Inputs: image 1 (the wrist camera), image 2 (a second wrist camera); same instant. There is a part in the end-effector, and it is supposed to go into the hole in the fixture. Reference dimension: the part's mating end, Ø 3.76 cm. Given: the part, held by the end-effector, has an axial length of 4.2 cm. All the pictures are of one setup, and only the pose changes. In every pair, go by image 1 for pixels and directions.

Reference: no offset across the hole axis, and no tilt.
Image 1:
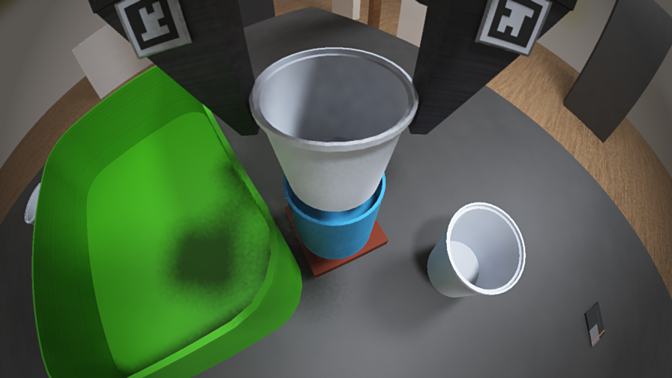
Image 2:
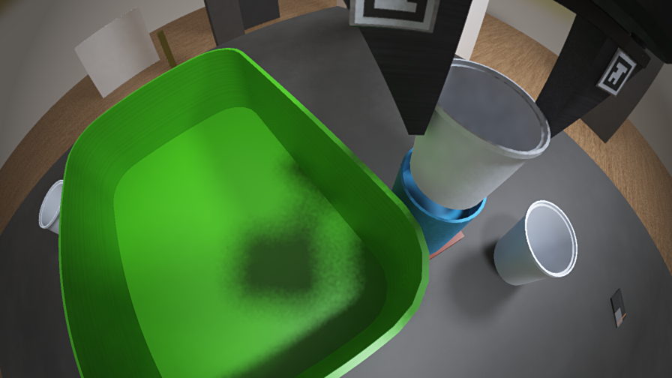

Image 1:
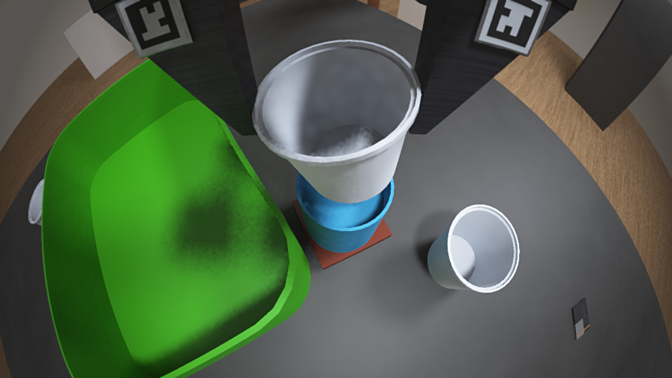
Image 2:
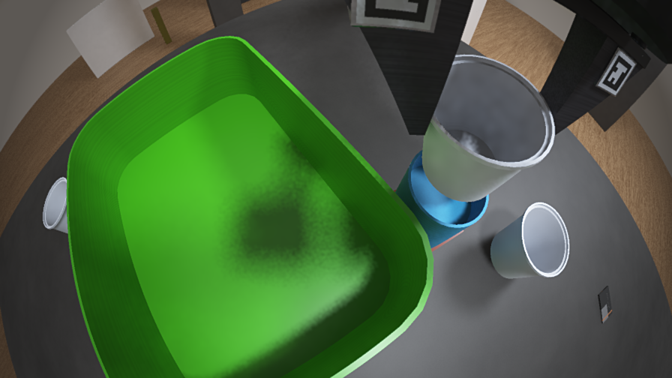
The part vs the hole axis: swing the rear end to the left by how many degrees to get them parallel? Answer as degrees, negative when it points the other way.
-10
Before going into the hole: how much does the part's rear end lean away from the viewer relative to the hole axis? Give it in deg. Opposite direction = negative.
-4
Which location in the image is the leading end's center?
(350, 160)
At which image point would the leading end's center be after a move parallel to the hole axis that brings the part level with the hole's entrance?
(348, 172)
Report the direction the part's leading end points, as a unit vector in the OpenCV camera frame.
[0.17, 0.39, 0.91]

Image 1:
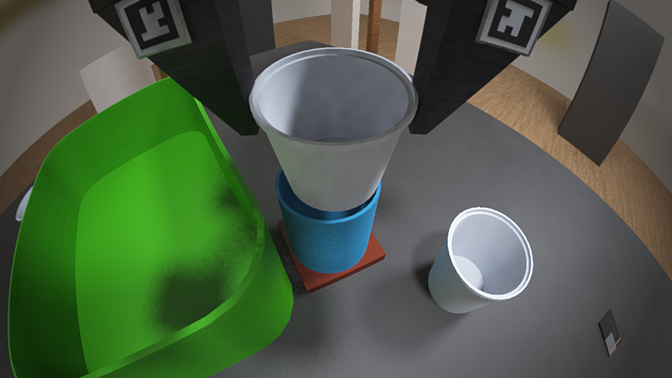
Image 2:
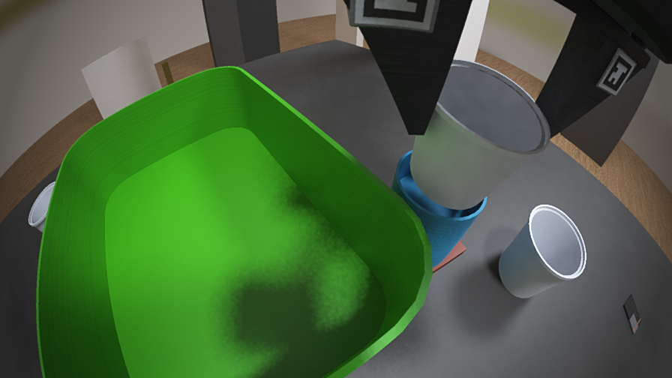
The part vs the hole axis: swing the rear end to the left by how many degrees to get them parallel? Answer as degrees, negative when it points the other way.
-1
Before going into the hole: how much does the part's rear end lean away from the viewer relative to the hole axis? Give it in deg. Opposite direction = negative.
-9
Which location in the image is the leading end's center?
(334, 170)
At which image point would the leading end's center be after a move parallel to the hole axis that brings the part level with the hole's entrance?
(334, 176)
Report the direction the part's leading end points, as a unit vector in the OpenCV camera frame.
[0.00, 0.53, 0.85]

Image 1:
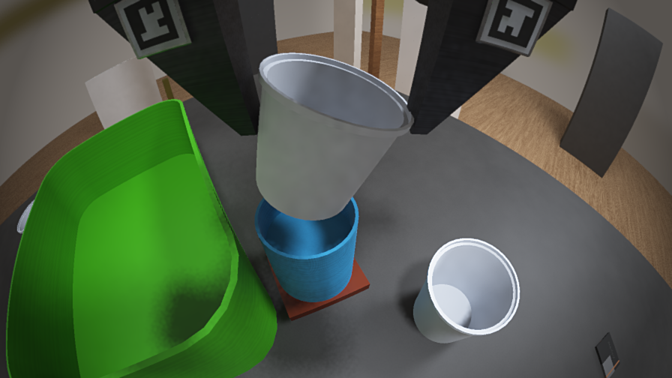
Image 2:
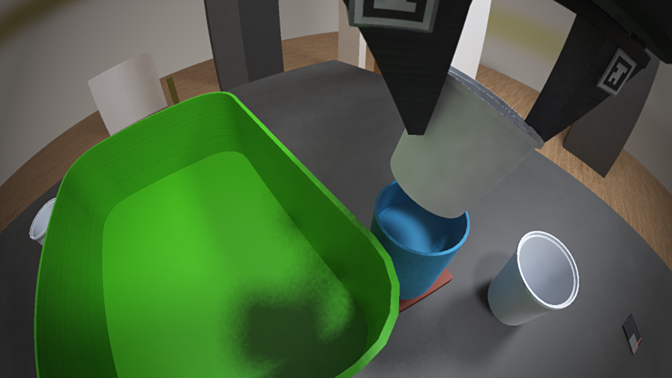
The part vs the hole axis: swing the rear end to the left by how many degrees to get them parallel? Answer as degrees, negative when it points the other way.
19
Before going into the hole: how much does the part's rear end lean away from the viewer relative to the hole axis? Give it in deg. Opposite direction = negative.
-4
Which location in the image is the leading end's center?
(304, 180)
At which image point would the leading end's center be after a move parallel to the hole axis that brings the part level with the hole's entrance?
(307, 204)
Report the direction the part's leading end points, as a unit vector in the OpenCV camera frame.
[-0.33, 0.67, 0.67]

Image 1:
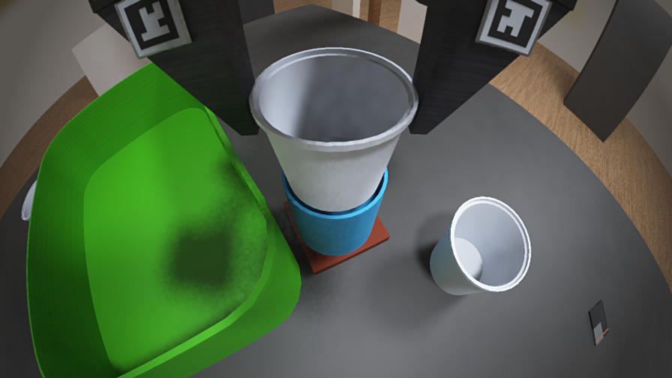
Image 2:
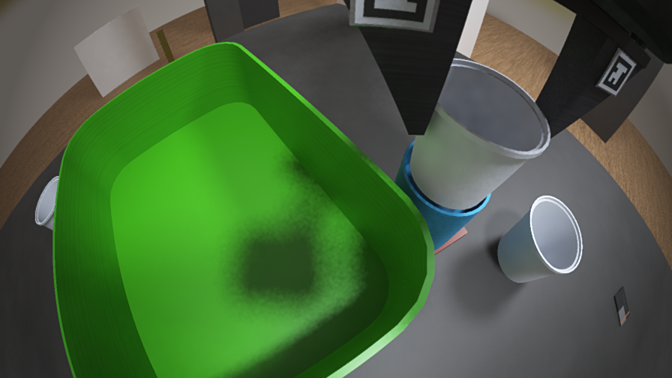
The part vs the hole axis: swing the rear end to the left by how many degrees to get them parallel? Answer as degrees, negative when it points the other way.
0
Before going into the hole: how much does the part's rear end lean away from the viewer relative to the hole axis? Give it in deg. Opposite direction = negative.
0
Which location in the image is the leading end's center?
(334, 170)
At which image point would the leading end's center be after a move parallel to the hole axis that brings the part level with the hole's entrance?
(334, 171)
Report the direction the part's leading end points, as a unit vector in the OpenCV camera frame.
[0.00, 0.53, 0.85]
